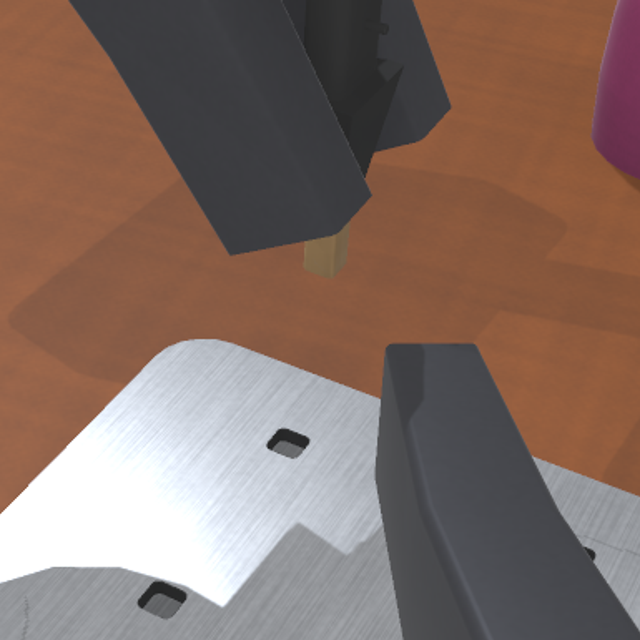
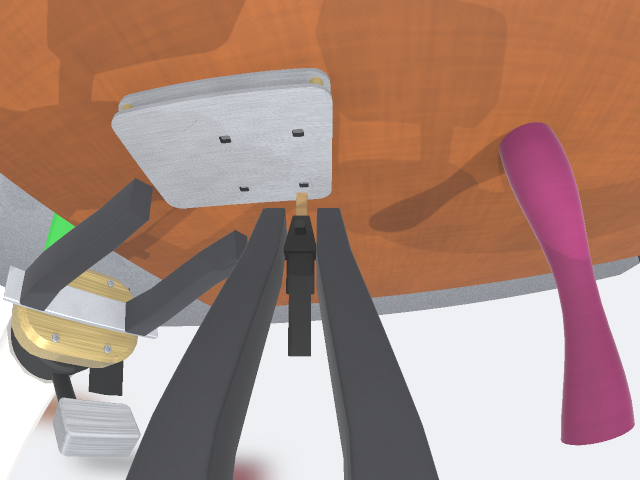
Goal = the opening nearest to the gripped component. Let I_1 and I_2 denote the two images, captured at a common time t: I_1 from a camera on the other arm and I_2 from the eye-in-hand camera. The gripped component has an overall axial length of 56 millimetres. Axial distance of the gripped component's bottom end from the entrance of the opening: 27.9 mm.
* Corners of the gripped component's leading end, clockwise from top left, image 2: (296, 192), (307, 192), (307, 197), (296, 197)
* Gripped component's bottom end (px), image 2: (301, 195)
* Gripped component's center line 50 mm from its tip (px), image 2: (299, 336)
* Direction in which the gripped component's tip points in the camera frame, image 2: [-0.01, -0.92, 0.40]
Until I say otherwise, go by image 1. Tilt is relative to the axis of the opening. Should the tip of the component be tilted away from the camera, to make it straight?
No
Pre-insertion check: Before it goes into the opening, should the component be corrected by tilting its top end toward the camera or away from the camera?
Its top end should be tilted 3° away from the camera.
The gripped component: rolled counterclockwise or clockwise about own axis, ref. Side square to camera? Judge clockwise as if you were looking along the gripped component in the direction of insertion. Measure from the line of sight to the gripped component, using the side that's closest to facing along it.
Clockwise
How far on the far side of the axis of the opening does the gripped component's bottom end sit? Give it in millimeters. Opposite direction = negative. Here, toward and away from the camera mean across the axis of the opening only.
-0.4
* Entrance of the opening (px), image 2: (298, 133)
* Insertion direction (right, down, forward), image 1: [-0.01, 0.71, 0.70]
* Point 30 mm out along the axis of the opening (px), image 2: (299, 196)
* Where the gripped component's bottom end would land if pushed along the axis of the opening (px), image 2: (300, 137)
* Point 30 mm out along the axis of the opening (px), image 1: (300, 246)
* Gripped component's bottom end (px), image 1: (324, 265)
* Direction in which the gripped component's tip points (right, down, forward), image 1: [0.00, 0.68, 0.73]
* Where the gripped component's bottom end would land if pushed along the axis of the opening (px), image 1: (310, 446)
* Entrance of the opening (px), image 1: (288, 443)
